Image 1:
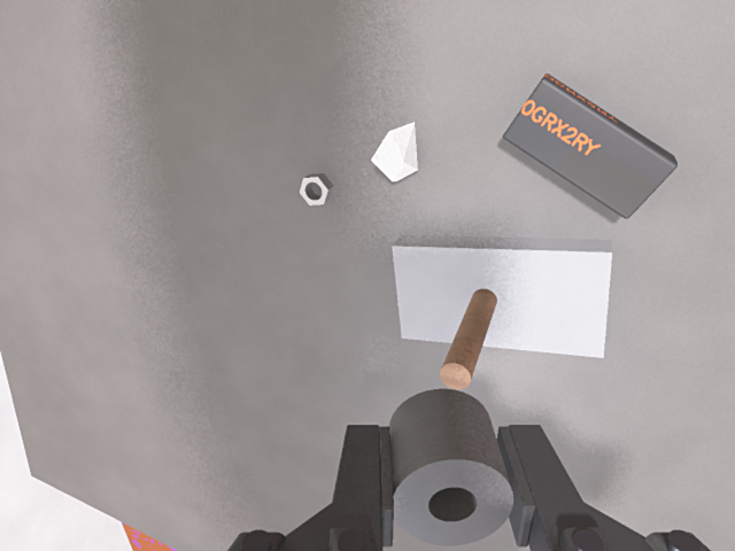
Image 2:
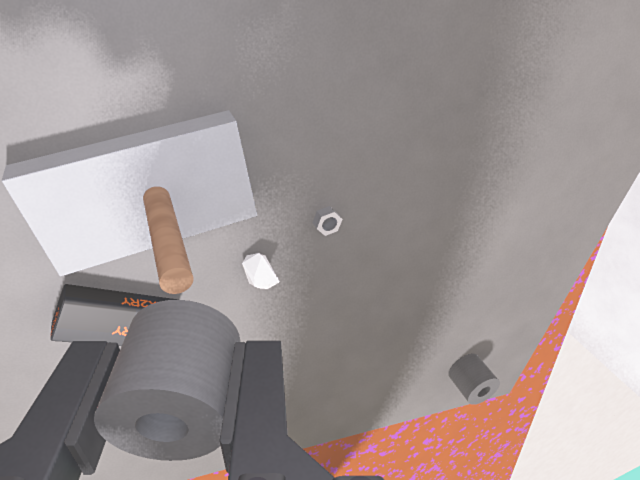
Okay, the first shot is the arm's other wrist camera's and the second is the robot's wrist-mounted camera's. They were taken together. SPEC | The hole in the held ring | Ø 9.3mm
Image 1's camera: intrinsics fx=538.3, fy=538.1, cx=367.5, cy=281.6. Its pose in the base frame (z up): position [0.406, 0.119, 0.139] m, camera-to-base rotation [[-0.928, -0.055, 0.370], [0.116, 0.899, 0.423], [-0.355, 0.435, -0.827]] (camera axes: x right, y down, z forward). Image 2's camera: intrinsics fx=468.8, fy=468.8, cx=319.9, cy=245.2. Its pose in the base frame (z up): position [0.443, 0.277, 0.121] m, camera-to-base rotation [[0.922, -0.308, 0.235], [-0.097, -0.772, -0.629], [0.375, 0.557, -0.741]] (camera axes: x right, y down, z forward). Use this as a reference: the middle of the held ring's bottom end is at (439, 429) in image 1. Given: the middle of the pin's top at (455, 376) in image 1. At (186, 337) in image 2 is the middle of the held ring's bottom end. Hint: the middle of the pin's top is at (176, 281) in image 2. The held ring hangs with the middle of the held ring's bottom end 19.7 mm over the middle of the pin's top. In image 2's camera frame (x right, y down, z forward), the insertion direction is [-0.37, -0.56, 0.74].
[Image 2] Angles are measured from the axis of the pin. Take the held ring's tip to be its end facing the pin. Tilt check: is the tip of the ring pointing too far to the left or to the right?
right
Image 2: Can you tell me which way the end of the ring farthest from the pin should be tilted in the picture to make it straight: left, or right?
Right
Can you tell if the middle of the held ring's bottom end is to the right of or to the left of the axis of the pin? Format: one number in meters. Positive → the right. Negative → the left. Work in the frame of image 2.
-0.0009
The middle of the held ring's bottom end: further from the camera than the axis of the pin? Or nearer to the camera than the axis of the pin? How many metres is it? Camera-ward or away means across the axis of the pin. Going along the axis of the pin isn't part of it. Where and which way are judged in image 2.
Nearer, 0.0003 m
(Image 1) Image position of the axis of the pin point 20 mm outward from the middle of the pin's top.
(435, 428)
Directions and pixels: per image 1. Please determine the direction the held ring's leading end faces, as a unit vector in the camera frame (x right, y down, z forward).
[0.00, -0.44, 0.90]
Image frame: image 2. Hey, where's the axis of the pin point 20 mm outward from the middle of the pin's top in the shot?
(190, 338)
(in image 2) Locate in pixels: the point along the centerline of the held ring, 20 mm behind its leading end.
(163, 423)
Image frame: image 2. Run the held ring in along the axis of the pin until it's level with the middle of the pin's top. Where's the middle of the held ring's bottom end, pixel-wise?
(172, 280)
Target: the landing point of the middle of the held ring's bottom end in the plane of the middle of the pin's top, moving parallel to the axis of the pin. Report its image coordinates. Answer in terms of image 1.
(458, 378)
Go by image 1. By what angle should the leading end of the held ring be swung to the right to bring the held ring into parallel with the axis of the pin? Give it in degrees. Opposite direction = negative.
+20
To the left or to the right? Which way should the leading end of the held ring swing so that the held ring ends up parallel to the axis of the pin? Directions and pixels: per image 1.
Right
